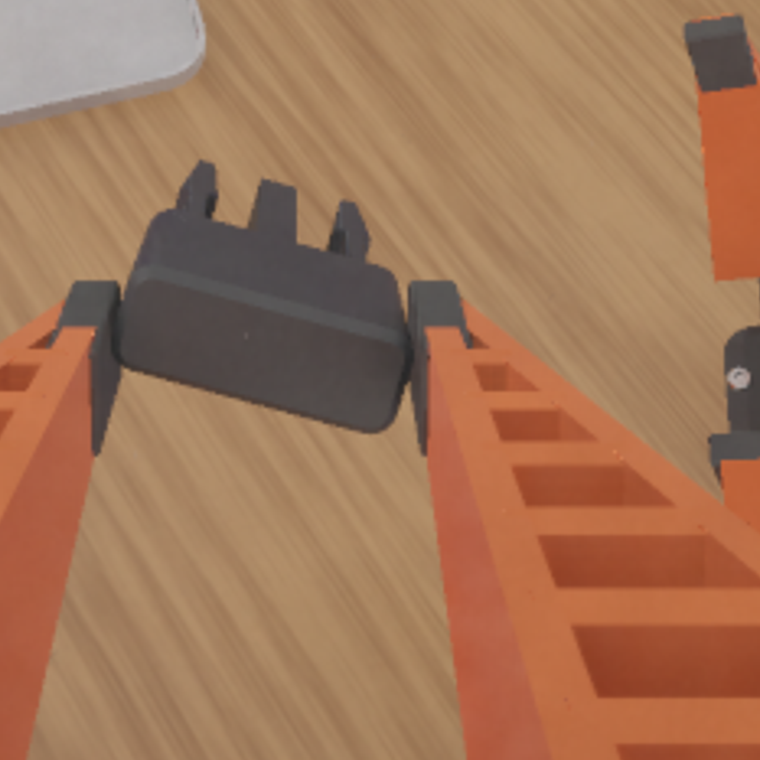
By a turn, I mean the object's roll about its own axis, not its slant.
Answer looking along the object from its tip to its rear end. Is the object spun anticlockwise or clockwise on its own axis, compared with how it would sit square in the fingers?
Anticlockwise
